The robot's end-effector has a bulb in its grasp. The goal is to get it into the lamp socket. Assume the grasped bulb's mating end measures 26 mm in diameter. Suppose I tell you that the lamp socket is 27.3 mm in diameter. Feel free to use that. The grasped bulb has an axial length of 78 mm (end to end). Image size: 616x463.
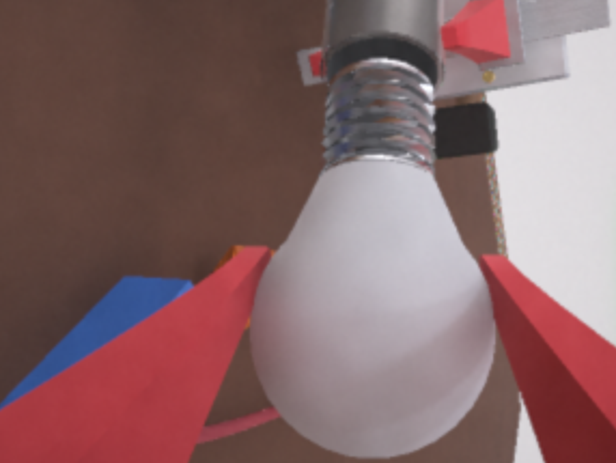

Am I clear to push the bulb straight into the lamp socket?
Yes. It's lined up and straight, so slide it straight in.

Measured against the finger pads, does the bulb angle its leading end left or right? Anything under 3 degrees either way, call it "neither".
neither

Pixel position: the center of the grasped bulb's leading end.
(380,91)

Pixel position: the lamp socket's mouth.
(382,76)

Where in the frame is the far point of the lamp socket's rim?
(380,108)

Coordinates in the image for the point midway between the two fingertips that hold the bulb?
(374,260)

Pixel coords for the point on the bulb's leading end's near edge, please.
(381,58)

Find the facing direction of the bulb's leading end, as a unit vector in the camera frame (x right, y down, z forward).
[0.04, -0.90, 0.43]

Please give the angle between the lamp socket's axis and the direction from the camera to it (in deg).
52 degrees

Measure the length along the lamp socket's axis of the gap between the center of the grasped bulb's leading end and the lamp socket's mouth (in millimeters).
4 mm

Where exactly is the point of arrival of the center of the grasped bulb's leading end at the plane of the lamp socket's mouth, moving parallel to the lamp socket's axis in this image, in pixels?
(380,76)

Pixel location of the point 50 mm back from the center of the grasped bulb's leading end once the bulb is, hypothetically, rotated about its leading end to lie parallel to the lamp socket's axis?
(372,297)
